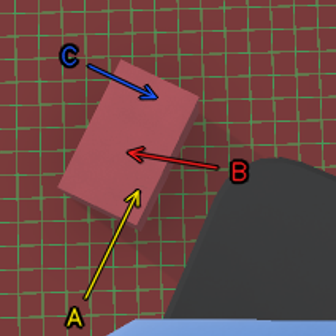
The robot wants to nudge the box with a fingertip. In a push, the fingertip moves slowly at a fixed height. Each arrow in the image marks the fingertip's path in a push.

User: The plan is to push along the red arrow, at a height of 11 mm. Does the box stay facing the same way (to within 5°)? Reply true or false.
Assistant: true
